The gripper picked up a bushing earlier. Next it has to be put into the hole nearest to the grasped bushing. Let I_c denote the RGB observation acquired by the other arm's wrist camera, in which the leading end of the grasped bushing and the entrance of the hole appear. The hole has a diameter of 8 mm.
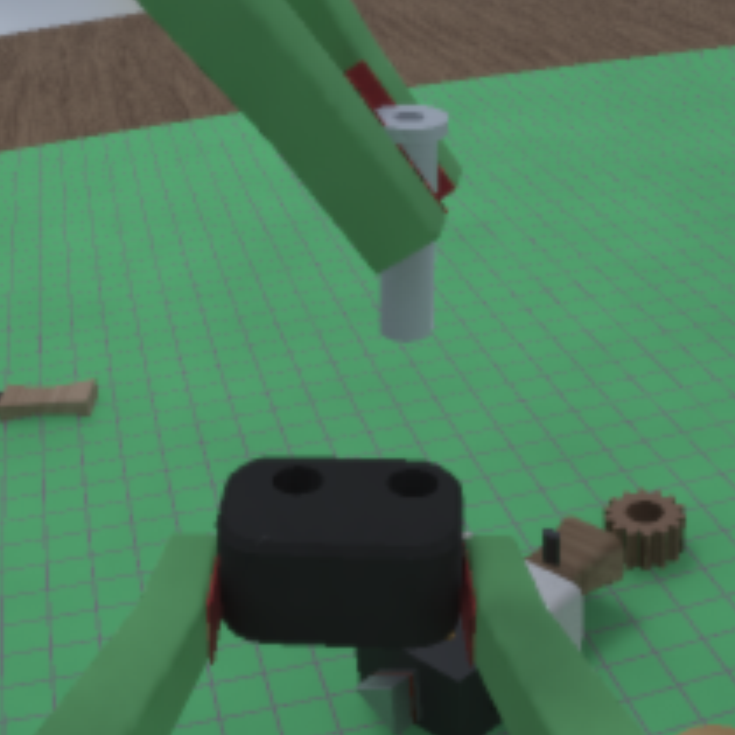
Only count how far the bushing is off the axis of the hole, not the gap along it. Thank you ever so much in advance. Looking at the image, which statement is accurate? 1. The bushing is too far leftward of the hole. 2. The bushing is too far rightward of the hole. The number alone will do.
1
